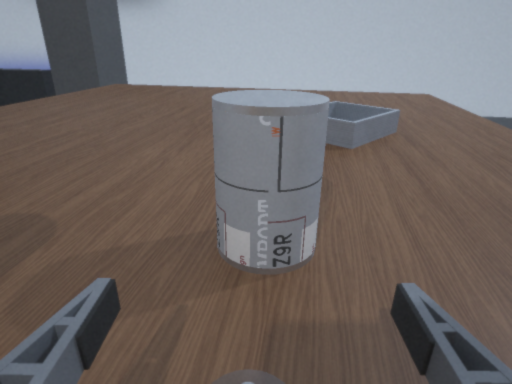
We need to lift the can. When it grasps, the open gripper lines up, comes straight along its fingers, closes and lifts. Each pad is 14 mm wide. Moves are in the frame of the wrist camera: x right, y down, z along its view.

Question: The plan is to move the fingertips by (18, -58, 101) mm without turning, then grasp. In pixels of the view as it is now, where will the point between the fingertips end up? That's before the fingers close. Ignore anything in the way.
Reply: (282, 162)

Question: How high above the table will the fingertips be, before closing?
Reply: 68 mm

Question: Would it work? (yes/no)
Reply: yes
